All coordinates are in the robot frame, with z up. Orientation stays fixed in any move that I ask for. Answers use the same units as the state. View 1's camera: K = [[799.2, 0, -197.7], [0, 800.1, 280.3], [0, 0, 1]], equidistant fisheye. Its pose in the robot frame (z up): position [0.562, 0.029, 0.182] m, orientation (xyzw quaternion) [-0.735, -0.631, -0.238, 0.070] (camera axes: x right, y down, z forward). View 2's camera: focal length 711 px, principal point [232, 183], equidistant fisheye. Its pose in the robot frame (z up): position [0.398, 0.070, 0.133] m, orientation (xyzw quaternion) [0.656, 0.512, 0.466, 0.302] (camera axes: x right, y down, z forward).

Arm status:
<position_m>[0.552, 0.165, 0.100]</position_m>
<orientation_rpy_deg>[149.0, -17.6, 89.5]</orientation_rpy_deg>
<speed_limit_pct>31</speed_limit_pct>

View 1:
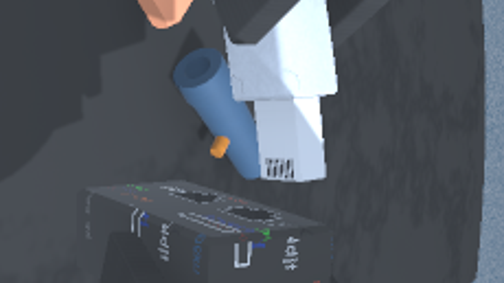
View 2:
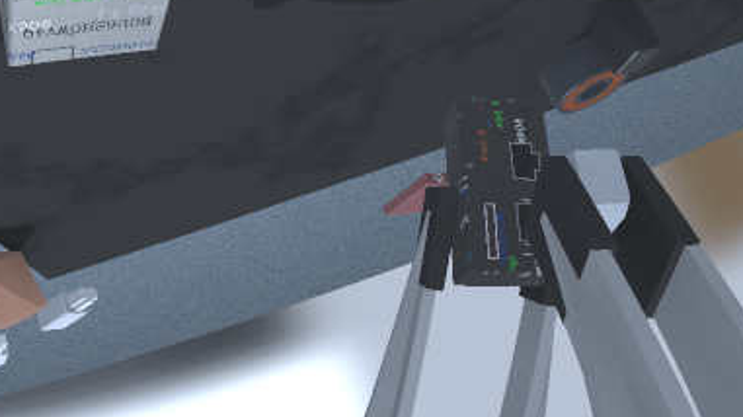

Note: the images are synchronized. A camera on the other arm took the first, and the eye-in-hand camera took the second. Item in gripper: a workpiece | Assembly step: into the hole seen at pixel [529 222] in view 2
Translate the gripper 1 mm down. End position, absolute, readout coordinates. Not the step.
[0.552, 0.165, 0.099]
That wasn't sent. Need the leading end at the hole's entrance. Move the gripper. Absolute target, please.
[0.561, 0.170, 0.087]
